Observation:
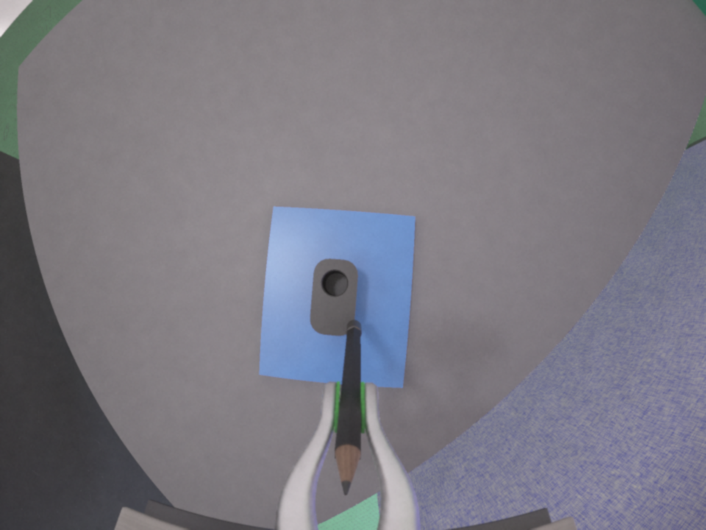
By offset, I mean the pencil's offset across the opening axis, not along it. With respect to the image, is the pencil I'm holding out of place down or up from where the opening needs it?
down
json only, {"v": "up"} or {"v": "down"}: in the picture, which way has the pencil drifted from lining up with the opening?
{"v": "down"}
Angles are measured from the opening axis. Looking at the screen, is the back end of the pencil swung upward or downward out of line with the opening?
downward
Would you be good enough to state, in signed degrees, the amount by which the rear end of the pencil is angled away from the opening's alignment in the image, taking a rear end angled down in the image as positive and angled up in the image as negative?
+16°
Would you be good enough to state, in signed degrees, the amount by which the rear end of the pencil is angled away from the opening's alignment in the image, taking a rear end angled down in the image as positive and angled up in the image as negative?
+16°
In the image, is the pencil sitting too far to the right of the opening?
Yes
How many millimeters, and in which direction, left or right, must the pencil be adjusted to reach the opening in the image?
13.3 mm, left
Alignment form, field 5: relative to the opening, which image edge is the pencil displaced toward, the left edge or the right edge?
Right edge
